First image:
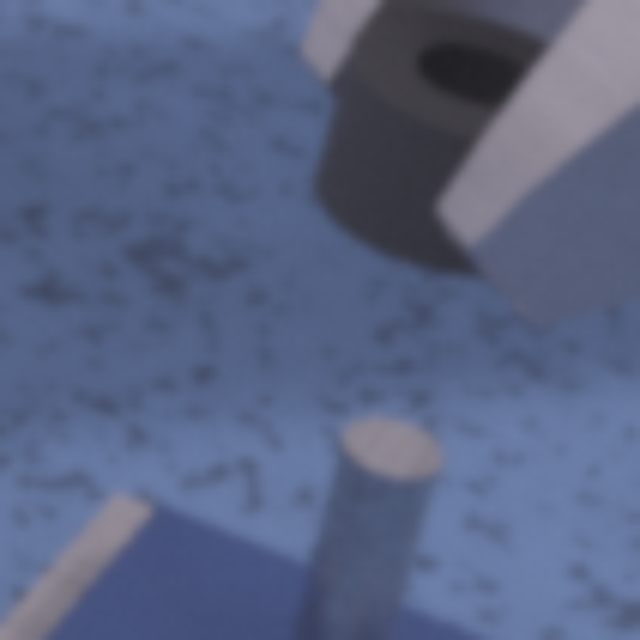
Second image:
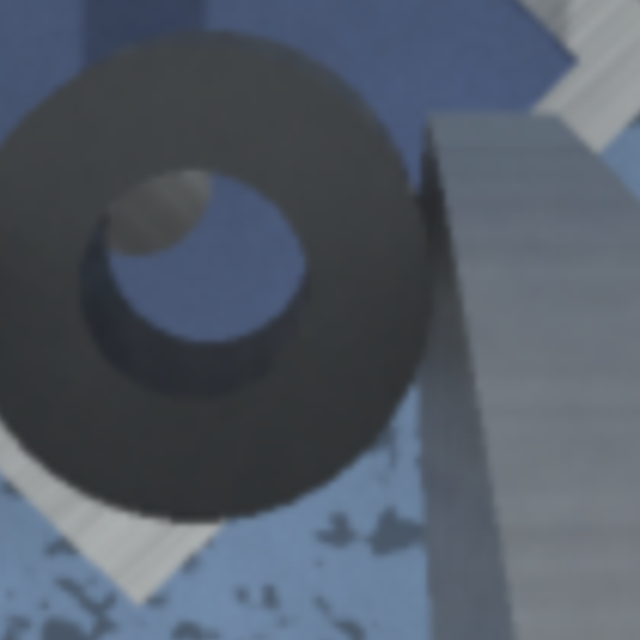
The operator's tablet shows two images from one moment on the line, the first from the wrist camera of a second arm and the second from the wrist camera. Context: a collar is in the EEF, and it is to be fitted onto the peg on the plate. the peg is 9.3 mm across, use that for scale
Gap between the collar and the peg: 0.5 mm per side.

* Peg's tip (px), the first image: x=393, y=447
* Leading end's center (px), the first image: x=433, y=208
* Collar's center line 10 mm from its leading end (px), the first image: x=464, y=108
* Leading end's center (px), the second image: x=207, y=240
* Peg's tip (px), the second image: x=135, y=180
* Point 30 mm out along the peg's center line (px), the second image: x=116, y=260
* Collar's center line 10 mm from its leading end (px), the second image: x=196, y=273
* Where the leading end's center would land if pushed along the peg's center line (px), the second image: x=207, y=184
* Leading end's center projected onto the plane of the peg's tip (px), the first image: x=375, y=420
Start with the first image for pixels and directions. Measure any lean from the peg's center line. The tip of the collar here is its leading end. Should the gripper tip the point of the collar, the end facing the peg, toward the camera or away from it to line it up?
Toward the camera
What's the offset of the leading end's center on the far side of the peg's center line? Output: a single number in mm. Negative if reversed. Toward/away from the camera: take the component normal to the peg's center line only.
+3.7
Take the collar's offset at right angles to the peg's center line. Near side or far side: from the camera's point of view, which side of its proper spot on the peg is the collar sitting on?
Far side
